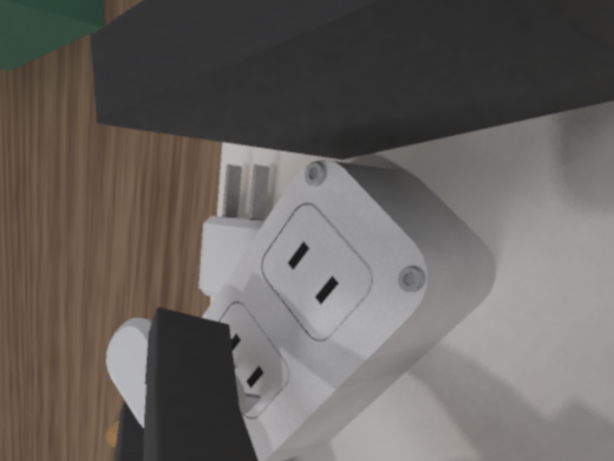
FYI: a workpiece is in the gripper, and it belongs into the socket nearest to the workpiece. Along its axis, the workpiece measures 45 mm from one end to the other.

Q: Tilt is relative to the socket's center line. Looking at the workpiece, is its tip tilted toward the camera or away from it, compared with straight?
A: away

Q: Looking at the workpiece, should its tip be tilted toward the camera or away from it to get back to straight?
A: toward

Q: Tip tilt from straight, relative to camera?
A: 15° away from the camera.

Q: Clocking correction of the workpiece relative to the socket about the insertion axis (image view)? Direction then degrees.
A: CW 5 deg

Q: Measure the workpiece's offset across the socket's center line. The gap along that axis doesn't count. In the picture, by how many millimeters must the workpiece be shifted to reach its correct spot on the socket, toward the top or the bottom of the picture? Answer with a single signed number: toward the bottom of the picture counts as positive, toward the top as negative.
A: -7.8 mm

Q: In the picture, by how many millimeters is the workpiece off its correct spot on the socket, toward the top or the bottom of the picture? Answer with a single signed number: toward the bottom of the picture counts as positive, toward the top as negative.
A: +7.8 mm

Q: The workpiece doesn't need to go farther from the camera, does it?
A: Yes, it does.

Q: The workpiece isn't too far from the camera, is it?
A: No, it isn't.

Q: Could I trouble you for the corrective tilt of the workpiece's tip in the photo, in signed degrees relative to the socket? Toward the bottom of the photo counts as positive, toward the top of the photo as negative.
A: -11°

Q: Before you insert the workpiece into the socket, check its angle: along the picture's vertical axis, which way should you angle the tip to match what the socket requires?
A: Up

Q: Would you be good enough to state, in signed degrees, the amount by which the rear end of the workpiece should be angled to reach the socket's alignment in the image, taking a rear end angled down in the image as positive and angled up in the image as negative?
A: +11°
